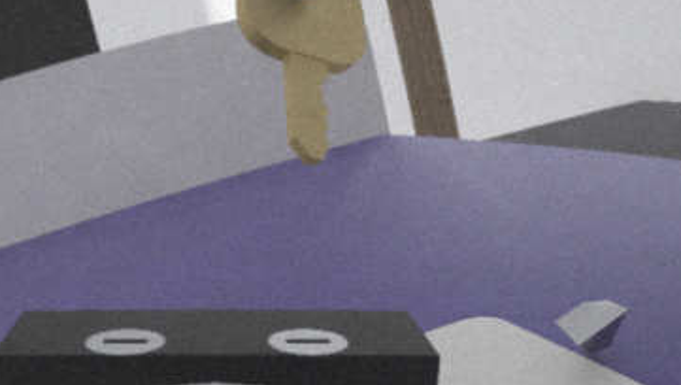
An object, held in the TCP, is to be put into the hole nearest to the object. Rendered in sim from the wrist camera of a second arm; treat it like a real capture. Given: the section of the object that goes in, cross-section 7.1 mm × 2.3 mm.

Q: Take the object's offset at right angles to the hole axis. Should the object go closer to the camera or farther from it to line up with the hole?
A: Farther

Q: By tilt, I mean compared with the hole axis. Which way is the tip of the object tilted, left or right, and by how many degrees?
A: Right, 5 degrees

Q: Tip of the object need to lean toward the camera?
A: No

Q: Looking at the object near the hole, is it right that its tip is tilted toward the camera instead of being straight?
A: Yes

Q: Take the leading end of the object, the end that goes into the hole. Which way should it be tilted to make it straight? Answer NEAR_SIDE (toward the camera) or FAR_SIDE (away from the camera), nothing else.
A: FAR_SIDE
